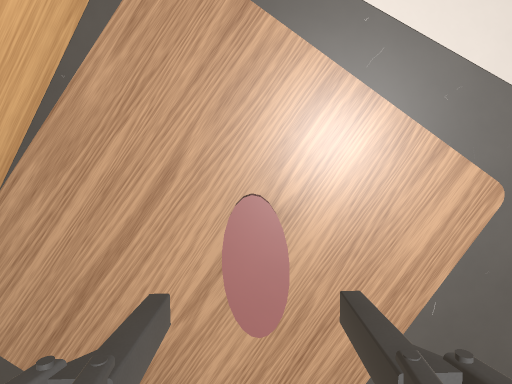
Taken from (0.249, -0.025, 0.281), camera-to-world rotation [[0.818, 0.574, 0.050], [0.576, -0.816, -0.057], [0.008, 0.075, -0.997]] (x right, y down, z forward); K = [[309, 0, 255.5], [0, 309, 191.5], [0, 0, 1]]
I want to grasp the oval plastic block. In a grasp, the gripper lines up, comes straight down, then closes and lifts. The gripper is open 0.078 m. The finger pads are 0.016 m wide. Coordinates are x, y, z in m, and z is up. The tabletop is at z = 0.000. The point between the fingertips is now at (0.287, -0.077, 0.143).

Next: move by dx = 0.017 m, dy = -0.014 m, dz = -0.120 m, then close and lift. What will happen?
The fingers miss it, and close on air.
